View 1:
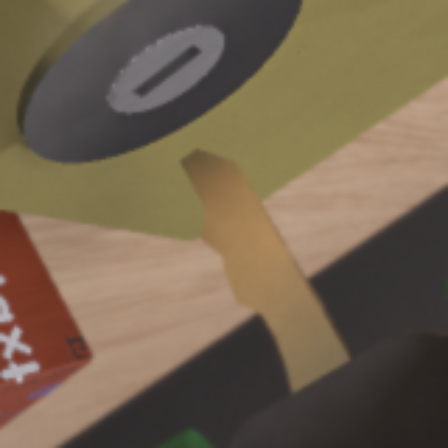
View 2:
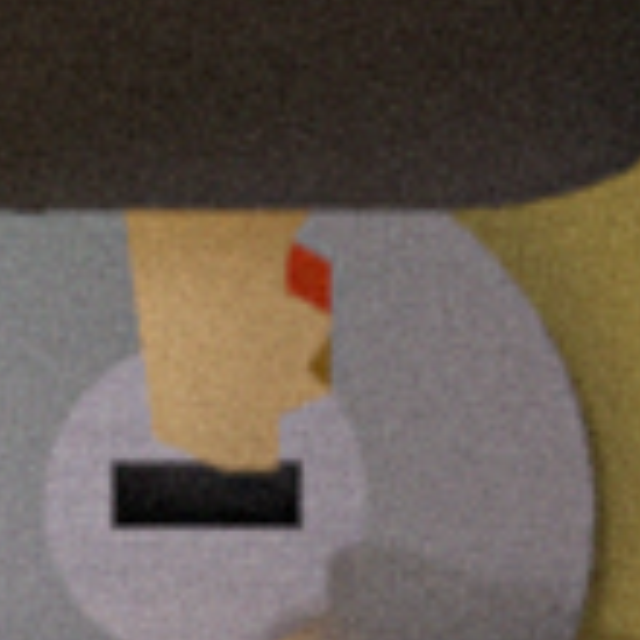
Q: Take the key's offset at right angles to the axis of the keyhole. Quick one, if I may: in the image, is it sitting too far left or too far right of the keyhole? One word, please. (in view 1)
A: left
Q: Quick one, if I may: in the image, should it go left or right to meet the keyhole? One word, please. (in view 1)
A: right
